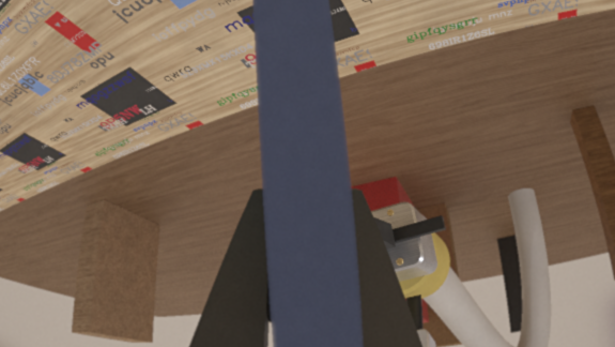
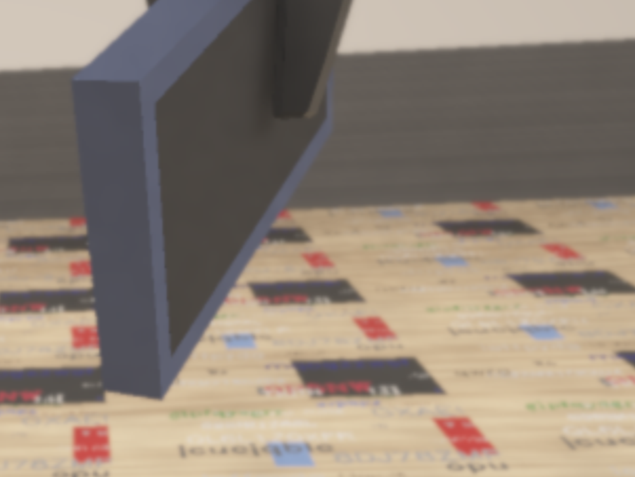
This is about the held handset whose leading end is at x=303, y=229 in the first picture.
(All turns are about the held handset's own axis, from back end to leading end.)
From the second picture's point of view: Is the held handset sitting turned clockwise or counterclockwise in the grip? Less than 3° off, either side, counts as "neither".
Clockwise
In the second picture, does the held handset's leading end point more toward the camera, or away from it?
Toward
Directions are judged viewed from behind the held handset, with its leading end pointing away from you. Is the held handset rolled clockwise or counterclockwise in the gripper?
Counterclockwise
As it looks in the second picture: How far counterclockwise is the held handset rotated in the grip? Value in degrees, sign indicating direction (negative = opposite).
-4
